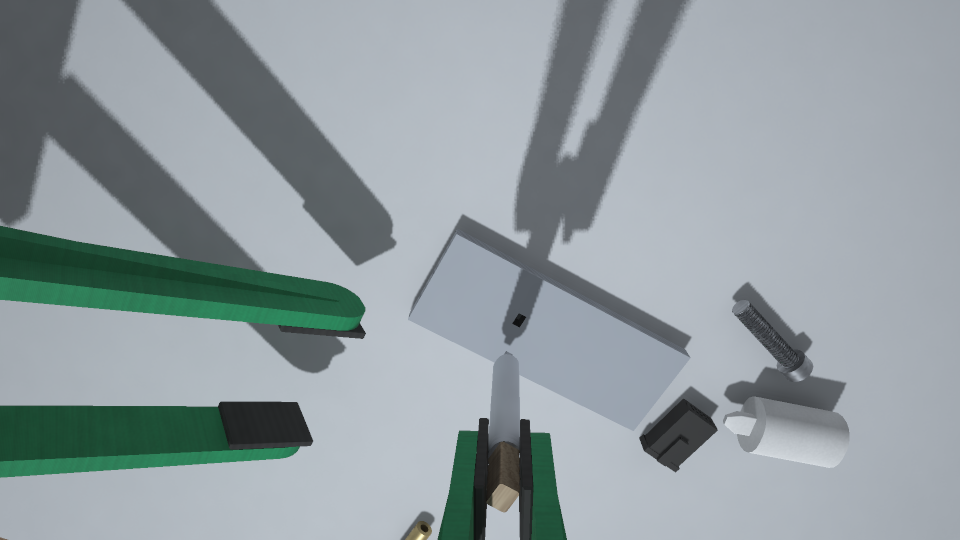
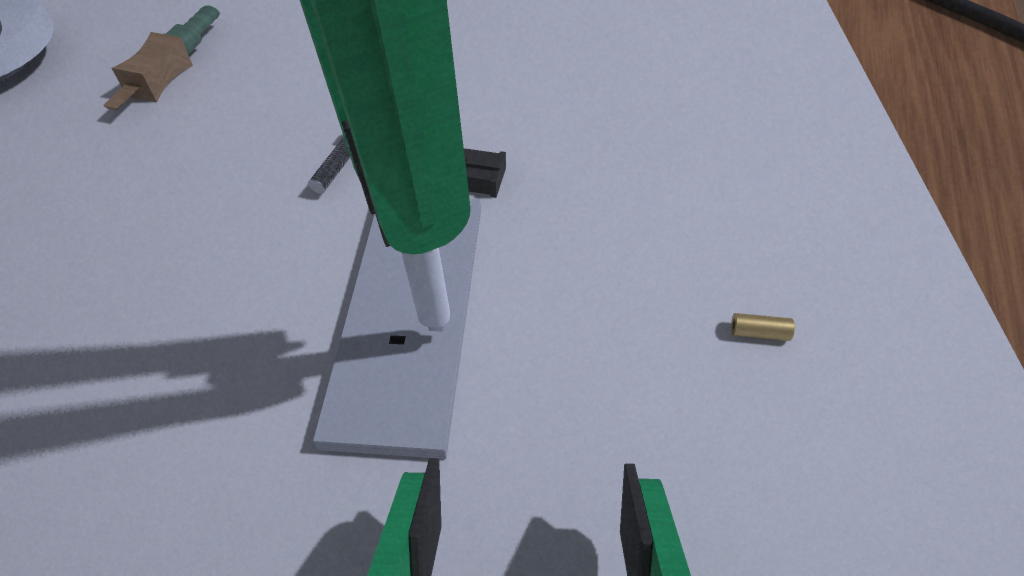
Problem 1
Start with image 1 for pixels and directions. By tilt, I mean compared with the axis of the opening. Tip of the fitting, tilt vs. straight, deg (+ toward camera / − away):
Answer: -2°
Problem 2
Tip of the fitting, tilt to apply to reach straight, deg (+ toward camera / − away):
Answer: 2°
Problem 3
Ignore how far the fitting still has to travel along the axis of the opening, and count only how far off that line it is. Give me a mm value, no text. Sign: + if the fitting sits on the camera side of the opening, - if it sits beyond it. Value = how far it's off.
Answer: -9.8
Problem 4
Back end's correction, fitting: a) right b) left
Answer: a
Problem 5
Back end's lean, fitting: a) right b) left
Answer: b
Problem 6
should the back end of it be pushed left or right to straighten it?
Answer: right
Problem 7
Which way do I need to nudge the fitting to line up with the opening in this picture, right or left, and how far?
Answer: Right, 4.8 mm
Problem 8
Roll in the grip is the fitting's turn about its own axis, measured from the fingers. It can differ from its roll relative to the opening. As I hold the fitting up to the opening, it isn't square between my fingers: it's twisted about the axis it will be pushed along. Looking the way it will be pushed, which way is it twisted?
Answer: Clockwise
